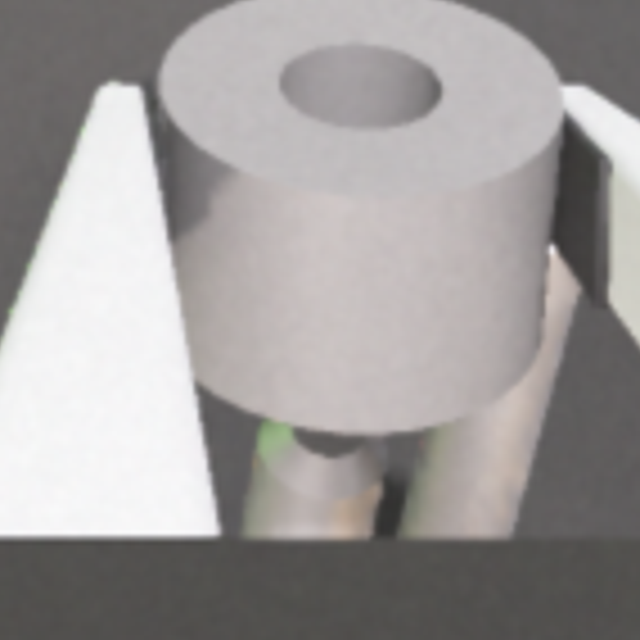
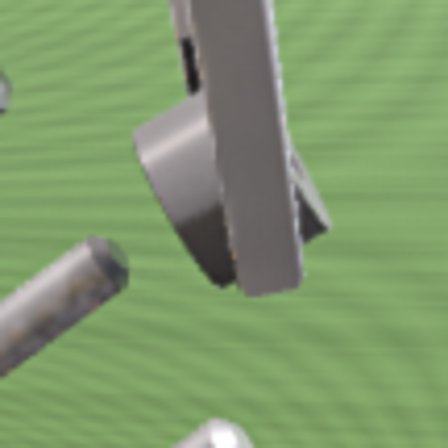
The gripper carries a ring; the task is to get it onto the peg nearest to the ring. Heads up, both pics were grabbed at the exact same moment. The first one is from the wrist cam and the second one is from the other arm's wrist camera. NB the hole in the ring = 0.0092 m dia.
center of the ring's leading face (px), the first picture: (347, 315)
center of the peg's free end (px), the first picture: (327, 428)
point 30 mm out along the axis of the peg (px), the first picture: (408, 51)
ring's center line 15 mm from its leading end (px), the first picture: (360, 93)
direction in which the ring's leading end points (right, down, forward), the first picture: [0.00, 0.90, 0.44]
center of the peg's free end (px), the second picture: (118, 254)
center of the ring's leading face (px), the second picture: (177, 209)
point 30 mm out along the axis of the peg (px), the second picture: (305, 115)
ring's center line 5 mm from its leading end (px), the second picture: (211, 189)
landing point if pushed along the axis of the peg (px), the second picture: (118, 253)
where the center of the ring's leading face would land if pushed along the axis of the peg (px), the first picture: (323, 428)

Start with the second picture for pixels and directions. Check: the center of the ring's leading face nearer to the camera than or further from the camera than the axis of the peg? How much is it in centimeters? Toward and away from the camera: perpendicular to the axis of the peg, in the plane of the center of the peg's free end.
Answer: further, 0.02 cm

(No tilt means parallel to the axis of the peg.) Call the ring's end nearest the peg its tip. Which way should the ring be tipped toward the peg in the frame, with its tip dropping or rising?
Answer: dropping

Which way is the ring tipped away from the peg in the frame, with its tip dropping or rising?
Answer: rising

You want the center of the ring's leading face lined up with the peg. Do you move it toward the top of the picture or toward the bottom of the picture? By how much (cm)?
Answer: down, 0.01 cm

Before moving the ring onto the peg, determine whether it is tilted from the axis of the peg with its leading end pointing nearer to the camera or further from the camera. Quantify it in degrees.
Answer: nearer, 9.7°

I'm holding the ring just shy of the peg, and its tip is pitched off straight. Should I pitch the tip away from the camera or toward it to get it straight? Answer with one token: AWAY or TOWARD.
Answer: AWAY
